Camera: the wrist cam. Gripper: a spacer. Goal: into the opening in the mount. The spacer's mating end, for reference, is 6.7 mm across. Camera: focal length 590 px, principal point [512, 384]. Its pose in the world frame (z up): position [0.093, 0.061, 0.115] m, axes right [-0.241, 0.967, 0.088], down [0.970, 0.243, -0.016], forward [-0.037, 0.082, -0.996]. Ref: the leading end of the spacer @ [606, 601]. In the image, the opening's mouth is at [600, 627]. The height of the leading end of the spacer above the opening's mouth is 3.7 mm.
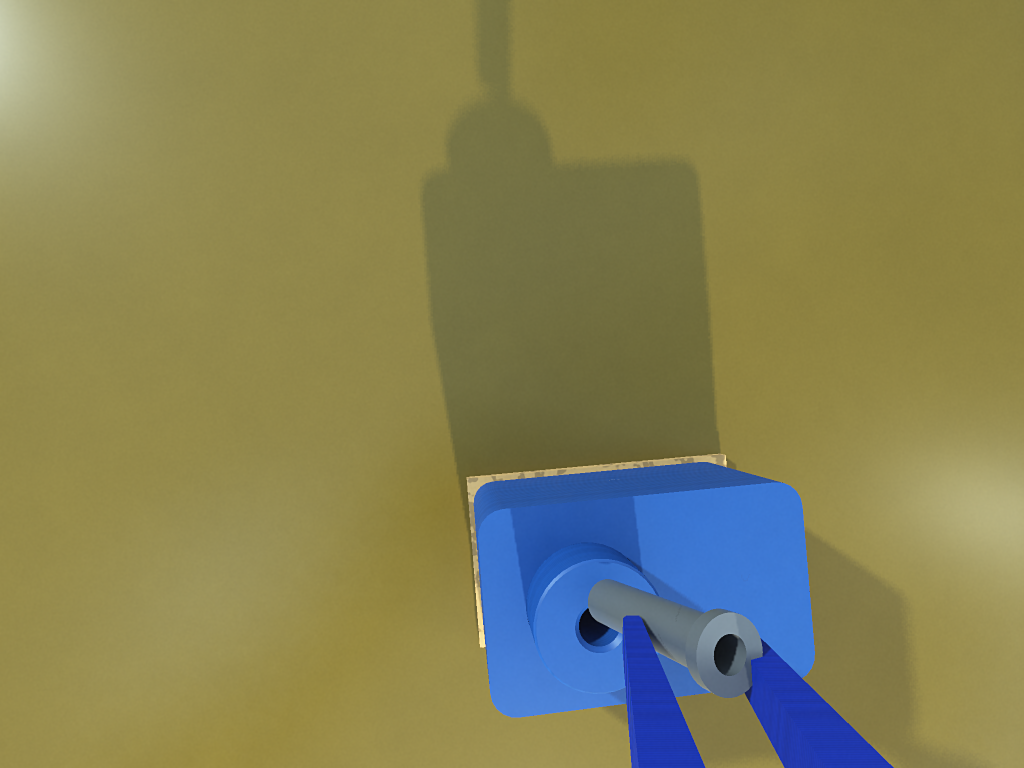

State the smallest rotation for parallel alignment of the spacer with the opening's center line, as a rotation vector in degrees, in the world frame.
[13, 10, 0]
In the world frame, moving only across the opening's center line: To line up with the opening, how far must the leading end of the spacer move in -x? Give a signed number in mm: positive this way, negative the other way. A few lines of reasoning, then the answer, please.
Move right ≈ -0.1 mm, along [-0.24, 0.97, 0.00]
Move down in the image ≈ 5.5 mm, along [0.97, 0.24, 0.00]
x: -0.1 × -0.24 + 5.5 × 0.97 = 5.4 mm
=> -5.4
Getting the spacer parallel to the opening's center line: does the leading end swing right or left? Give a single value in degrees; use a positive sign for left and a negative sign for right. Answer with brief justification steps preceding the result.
Leading end at [606, 601]
20 mm back along its center line: [684, 634]
If it were straight, that would be at [647, 658]
The difference has a component of 39.4 px right
At about 7.84 px/mm, that's 39.4 / 7.84 = 5.0 mm
Its rear end leans asin(5.0 / 20) = 14° that way, so its leading end points left
=> -14
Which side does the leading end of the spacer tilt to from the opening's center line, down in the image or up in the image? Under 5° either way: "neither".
Down
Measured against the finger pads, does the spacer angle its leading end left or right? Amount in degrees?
Left, 20°
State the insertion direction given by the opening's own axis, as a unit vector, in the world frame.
[0.00, 0.00, -1.00]
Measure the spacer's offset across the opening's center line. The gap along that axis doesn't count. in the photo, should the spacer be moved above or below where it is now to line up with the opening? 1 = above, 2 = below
2
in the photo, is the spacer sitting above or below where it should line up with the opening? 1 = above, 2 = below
1
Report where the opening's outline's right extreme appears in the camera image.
[621, 626]
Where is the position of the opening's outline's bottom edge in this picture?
[600, 648]
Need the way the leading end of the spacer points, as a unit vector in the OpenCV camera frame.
[-0.33, 0.13, 0.93]
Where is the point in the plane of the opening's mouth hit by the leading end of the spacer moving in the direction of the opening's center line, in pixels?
[601, 593]
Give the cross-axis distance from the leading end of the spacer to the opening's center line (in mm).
5.5 mm
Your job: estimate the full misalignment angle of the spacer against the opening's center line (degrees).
16°
